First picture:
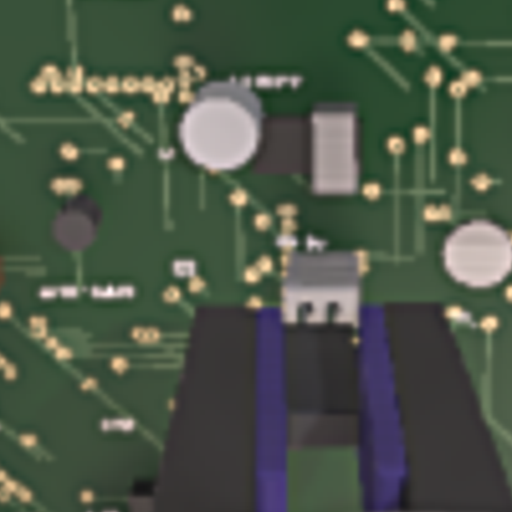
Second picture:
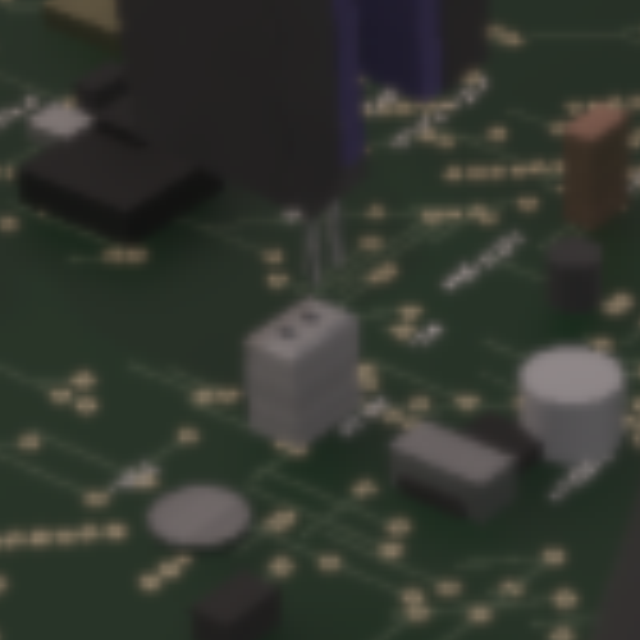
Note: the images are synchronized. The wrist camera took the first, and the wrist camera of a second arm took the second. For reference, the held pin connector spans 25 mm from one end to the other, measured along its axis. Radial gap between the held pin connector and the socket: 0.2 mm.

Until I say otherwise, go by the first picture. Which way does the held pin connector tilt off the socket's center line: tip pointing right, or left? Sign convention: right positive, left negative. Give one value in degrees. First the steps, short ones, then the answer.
Tip at (315, 310)
20 mm back along its center line: (321, 404)
If it were straight, that would be at (295, 420)
The difference has a component of 23.0 px right
At about 12.14 px/mm, that's 23.0 / 12.14 = 1.9 mm
Its back end leans asin(1.9 / 20) = 5° that way, so its tip points left
Final answer: -5

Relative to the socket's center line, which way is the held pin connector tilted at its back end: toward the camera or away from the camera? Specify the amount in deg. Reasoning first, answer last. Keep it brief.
Tip at (315, 310)
20 mm back along its center line: (321, 404)
If it were straight, that would be at (295, 420)
The difference has a component of 19.4 px toward the camera
At about 10.46 px/mm, that's 19.4 / 10.46 = 1.9 mm
Its back end leans asin(1.9 / 20) = 5° that way, so its tip points away from the camera
Final answer: toward, 5°

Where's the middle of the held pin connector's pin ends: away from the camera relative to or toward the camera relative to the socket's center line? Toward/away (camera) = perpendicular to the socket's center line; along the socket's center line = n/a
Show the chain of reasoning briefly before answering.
The first picture: tip at (315, 310), socket at (319, 308)
The second picture: tip at (325, 270), socket at (300, 324)
Let g be the gap along the axis, d the offset away from the first picture's camera, and s the offset to the right in the first picture
s ≈ -0.3 mm
In the first picture it looks 0.2 mm out along the axis: 0.46 g + 0.89 d = 0.2
In the second picture it looks 3.6 mm out along the axis: 0.85 g + 0.41 d - 0.34 s = 3.6
Solving: g = 5.3 mm, d = -2.5 mm
Final answer: toward
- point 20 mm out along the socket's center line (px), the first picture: (300, 413)
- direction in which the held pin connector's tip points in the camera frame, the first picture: [0.03, -0.46, 0.89]
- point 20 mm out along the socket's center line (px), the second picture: (287, 71)
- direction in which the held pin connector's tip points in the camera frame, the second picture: [-0.05, 0.70, 0.71]
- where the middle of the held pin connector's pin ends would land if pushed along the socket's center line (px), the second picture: (328, 336)
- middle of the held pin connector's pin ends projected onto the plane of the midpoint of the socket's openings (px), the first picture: (320, 285)
